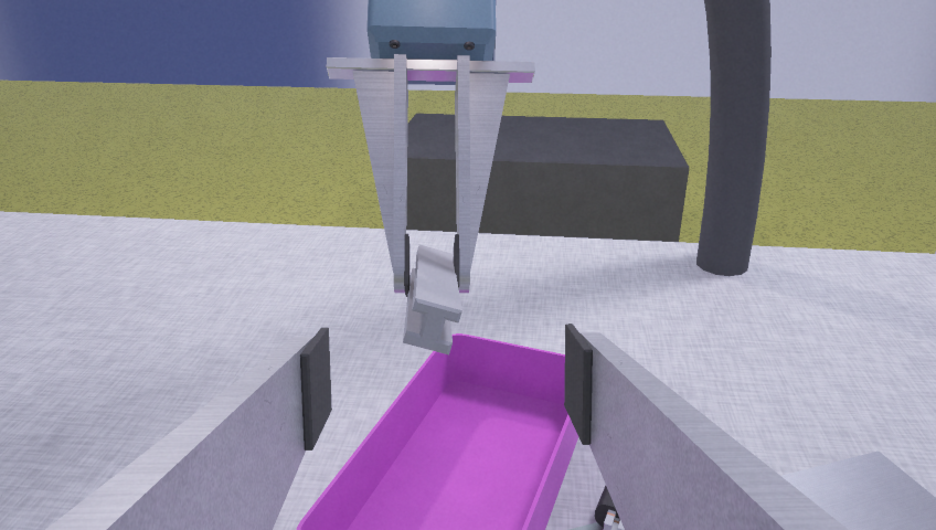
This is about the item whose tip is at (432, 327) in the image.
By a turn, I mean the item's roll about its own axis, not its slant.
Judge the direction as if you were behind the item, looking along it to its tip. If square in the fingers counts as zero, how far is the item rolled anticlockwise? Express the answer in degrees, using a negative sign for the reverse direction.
+16
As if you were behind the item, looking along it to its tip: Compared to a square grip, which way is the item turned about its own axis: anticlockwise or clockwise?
Anticlockwise
